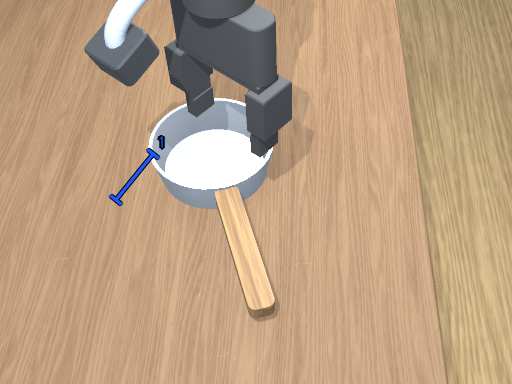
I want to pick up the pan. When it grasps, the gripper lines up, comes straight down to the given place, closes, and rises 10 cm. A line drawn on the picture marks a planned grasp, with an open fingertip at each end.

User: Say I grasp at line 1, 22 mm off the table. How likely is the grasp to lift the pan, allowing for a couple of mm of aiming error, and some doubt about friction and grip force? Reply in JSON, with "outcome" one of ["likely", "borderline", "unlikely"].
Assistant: {"outcome": "unlikely"}
